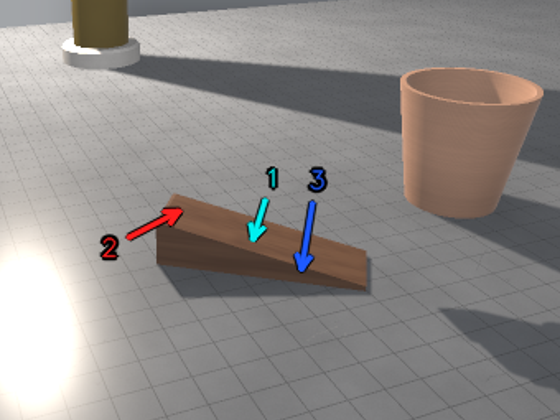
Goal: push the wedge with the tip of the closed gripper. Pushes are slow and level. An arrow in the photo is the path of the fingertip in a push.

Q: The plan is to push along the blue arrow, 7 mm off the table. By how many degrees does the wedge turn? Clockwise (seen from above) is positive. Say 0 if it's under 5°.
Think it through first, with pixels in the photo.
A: The push goes from [312, 203] to [301, 269].
In the photo, it goes mostly down.
The center of mass is at [236, 242].
The push's line passes right of the center of mass.
Pushing down, right of the center of mass, turns it clockwise.
Answer: 35
